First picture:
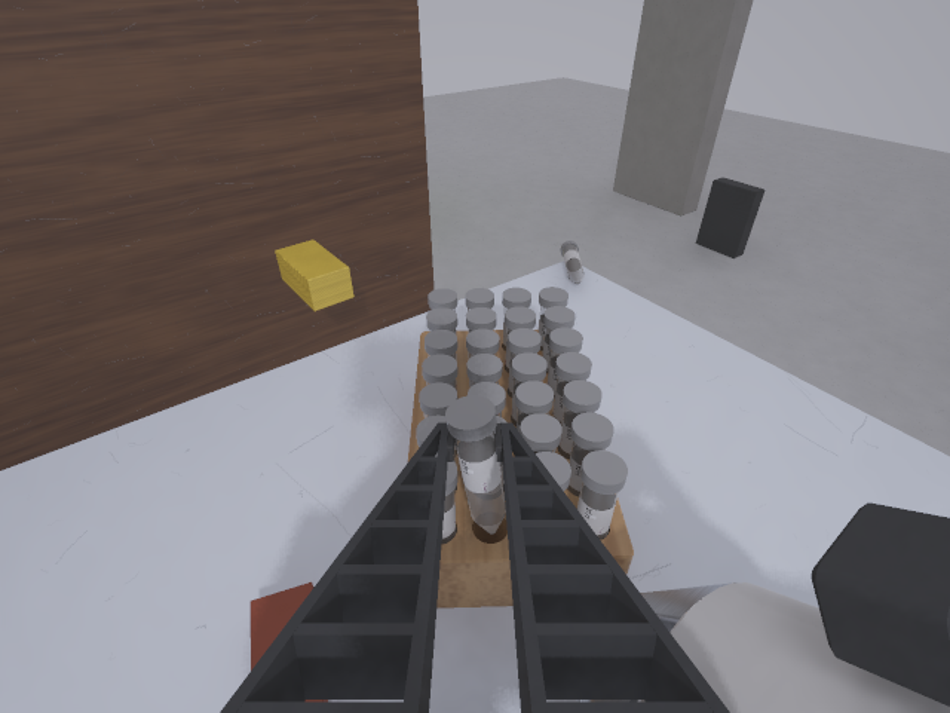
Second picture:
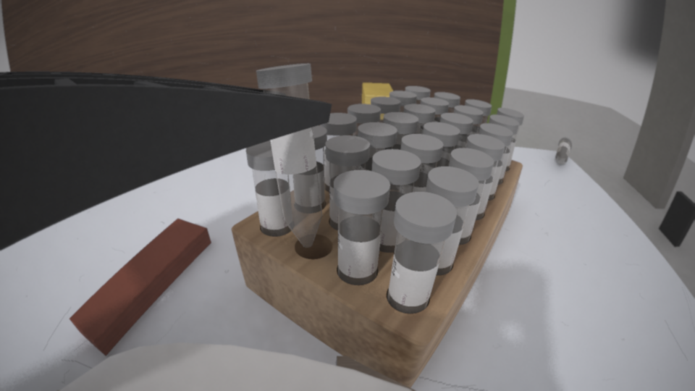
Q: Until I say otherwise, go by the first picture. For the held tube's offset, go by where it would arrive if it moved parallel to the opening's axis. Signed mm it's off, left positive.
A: -0.8 mm
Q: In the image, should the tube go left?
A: Yes
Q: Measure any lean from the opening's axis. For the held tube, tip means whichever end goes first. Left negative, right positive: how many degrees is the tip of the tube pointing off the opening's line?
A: 7°
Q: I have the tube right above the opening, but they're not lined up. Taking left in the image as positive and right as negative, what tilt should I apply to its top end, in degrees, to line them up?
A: -7°
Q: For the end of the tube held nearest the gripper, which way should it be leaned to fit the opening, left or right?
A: right
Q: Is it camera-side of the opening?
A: Yes.
